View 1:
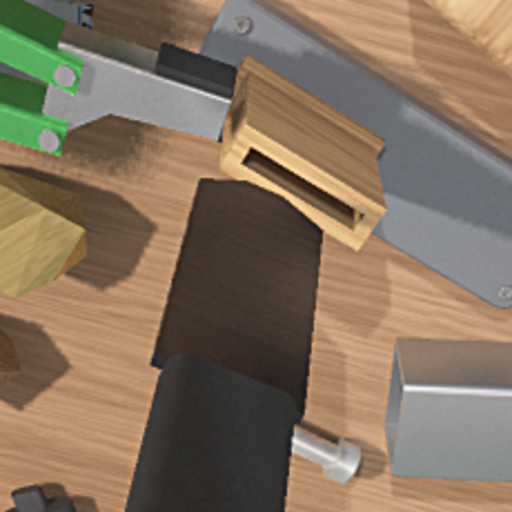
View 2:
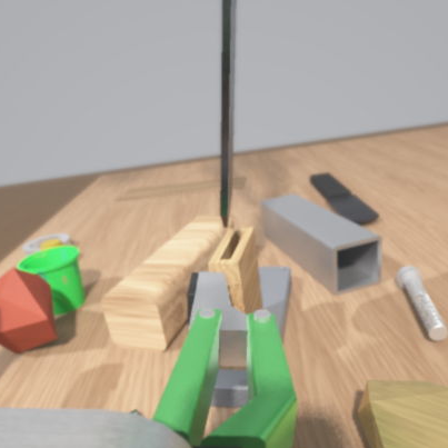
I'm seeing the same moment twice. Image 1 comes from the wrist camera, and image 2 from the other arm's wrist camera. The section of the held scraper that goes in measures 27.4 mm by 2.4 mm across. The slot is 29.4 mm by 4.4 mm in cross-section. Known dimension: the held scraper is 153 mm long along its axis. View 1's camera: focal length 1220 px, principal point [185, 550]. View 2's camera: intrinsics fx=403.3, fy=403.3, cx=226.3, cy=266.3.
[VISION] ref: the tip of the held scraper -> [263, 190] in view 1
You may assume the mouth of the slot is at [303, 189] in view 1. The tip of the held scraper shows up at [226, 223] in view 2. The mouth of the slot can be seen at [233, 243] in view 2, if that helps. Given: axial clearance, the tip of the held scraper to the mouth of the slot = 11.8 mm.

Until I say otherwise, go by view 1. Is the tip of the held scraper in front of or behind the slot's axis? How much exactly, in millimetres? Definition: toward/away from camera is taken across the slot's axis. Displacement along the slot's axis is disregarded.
4 mm in front

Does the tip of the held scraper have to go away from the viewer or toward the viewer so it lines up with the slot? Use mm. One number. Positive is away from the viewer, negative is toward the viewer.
+4

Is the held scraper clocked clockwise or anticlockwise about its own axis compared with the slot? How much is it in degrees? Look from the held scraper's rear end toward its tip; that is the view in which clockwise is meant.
8° anticlockwise

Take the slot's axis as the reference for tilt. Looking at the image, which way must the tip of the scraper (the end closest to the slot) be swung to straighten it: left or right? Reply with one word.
left

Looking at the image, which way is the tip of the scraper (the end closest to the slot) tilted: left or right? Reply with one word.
right

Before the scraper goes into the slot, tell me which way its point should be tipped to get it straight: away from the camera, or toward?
Away

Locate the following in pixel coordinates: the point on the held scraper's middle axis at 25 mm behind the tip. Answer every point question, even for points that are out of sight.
[252, 251]

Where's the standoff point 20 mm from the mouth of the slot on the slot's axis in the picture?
[304, 223]

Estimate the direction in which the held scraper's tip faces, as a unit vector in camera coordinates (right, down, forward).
[0.13, -0.69, 0.72]

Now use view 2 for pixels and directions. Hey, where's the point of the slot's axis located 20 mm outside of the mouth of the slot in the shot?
[226, 195]

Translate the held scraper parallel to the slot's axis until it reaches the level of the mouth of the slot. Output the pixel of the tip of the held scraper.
[230, 253]

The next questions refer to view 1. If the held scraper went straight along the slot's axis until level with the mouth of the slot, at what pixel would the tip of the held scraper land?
[263, 171]
